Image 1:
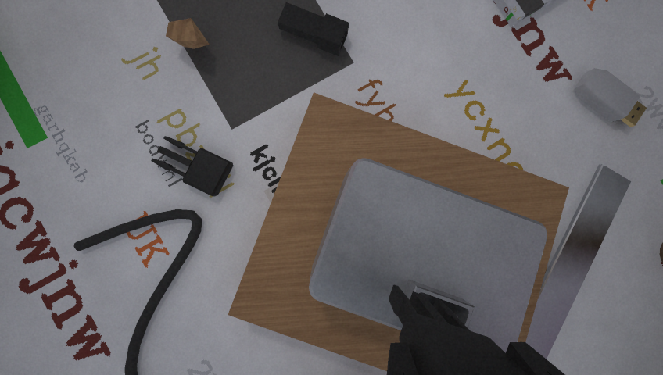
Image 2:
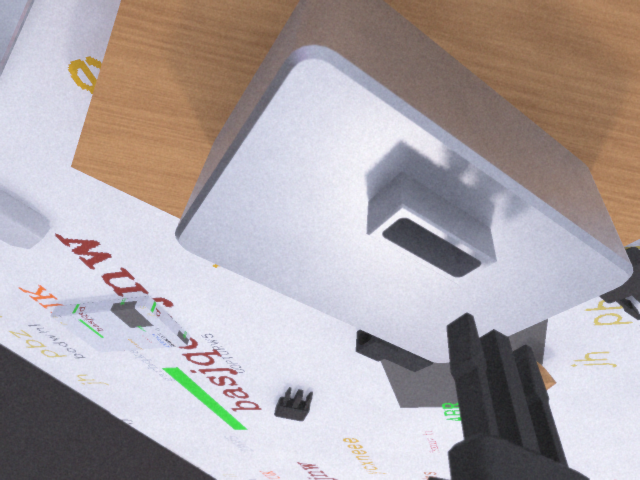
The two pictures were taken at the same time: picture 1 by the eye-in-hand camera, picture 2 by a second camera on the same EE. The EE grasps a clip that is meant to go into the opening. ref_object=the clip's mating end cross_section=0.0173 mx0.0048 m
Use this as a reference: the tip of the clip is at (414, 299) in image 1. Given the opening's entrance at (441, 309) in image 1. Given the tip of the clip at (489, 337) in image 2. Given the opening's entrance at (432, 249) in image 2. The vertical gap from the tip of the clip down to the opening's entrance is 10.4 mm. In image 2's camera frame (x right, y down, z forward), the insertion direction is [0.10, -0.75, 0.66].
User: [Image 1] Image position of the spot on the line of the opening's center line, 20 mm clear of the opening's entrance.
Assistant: (474, 336)
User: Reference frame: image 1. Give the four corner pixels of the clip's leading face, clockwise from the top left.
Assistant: (393, 284), (441, 300), (436, 315), (388, 299)
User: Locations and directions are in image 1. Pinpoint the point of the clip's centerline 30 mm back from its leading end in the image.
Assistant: (467, 368)
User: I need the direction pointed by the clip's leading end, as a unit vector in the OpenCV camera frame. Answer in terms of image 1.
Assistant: [-0.05, -0.03, 1.00]
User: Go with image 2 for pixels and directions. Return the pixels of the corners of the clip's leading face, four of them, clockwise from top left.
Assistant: (445, 326), (466, 312), (532, 347), (510, 360)
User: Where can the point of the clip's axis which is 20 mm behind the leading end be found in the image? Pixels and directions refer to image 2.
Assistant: (518, 459)
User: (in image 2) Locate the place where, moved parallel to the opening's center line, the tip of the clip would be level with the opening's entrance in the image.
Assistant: (481, 287)
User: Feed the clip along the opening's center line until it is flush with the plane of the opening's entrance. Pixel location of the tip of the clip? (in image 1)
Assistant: (404, 289)
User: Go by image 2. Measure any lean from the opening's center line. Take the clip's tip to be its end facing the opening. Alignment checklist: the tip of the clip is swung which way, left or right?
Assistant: left
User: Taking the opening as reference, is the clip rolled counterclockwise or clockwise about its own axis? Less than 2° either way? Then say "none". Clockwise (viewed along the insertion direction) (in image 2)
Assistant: none
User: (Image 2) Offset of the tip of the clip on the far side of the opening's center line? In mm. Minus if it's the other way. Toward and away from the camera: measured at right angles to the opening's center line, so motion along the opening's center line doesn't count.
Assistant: 12
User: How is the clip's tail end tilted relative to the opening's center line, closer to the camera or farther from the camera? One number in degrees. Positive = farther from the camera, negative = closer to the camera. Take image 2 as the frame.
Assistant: -5
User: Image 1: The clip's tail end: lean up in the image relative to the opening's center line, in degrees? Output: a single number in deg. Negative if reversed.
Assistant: -6
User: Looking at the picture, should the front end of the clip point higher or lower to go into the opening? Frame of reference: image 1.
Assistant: lower
